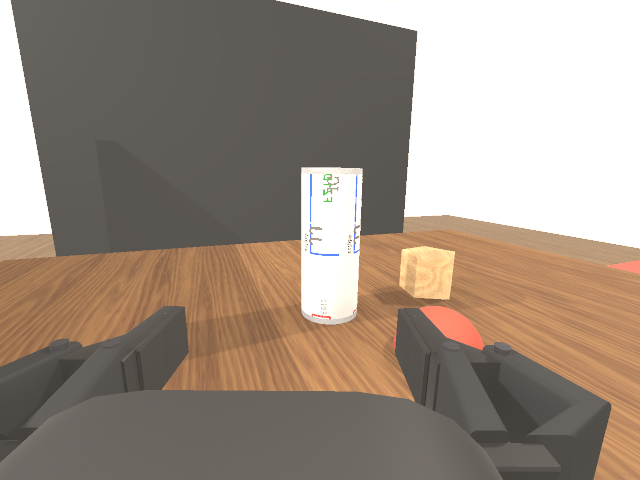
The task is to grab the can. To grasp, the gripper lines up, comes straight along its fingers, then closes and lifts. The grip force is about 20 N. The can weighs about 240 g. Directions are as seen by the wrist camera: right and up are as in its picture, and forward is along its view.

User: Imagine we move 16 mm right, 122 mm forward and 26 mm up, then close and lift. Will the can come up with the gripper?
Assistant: No.
